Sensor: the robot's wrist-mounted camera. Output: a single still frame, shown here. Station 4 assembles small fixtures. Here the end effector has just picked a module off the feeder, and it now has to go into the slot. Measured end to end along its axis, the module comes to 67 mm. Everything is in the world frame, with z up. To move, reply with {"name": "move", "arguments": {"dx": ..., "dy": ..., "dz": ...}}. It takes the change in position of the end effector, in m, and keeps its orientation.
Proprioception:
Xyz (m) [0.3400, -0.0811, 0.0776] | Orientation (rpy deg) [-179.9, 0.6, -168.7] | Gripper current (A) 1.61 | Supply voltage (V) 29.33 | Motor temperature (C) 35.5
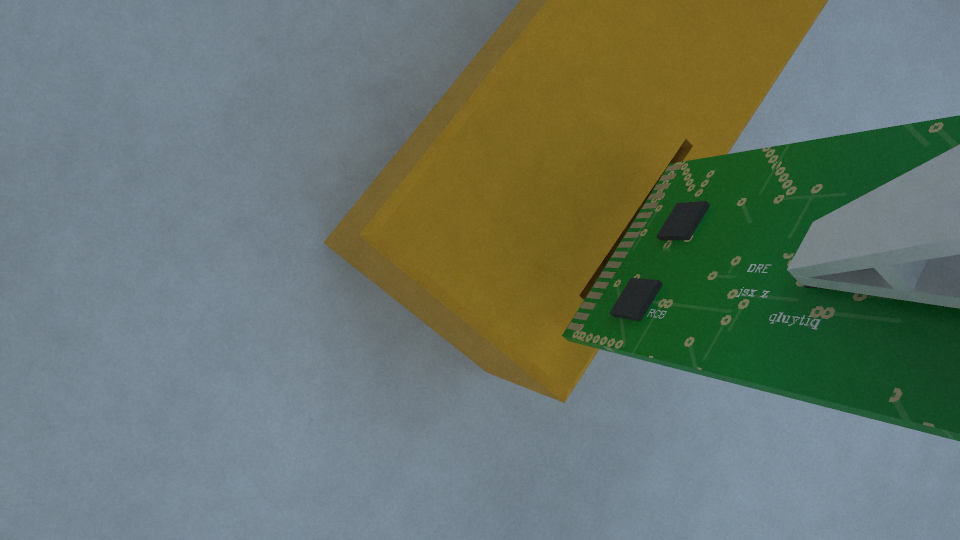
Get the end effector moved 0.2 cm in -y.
{"name": "move", "arguments": {"dx": 0.0000, "dy": -0.0020, "dz": 0.0000}}
